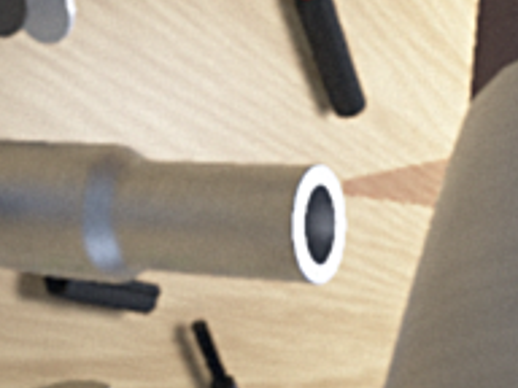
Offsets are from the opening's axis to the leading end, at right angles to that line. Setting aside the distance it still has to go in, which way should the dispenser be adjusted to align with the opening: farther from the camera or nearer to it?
Farther
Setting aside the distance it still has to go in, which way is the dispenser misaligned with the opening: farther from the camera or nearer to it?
Nearer
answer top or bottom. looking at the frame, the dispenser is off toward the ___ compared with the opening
top
